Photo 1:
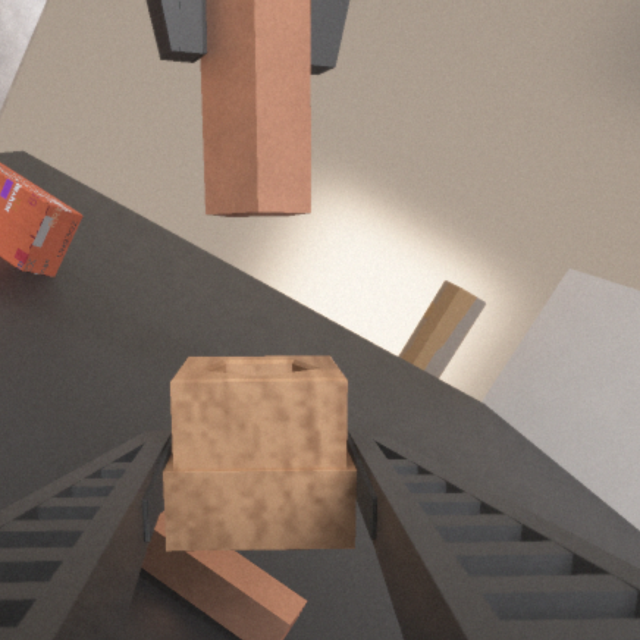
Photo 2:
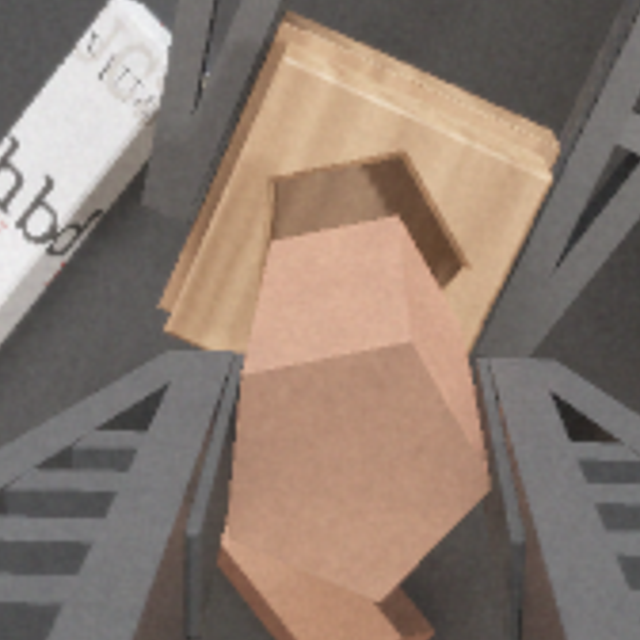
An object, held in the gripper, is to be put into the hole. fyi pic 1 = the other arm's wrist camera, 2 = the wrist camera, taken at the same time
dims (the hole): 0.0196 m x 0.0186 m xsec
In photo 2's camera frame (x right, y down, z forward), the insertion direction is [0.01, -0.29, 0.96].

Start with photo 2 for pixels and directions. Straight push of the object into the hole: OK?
Yes. It's lined up and straight, so push it straight in.
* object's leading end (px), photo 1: (258, 214)
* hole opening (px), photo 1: (259, 366)
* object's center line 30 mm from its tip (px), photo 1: (254, 14)
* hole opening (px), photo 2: (356, 256)
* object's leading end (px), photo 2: (352, 313)
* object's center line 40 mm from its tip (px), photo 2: (350, 454)
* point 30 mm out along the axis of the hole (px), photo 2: (352, 330)
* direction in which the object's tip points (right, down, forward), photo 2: [0.00, -0.29, 0.96]
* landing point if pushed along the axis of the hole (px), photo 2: (355, 254)
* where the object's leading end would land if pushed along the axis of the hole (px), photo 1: (260, 366)
